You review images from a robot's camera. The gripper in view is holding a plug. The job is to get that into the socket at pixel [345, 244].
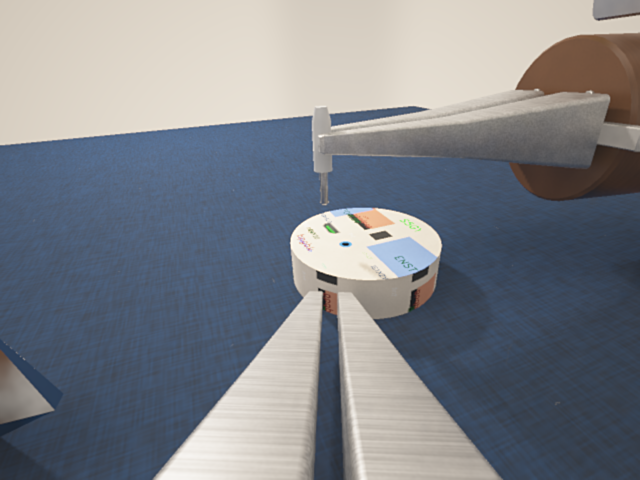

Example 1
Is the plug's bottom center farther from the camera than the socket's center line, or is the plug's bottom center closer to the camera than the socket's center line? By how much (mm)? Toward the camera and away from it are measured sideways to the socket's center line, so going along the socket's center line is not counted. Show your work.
Bottom at (324, 203), socket at (345, 244)
Gap along the axis ≈ 23.1 mm
Pushed straight in, it lands at (325, 242)
Its miss has a component of 2.4 px farther from the camera
Scale that way ≈ 0.87 px/mm
Offset = 2.4 / 0.87 = 2.8 mm
Final answer: 2.8 mm farther
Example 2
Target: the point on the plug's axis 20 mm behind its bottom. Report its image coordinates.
(323, 166)
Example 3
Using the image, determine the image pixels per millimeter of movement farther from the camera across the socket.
0.9
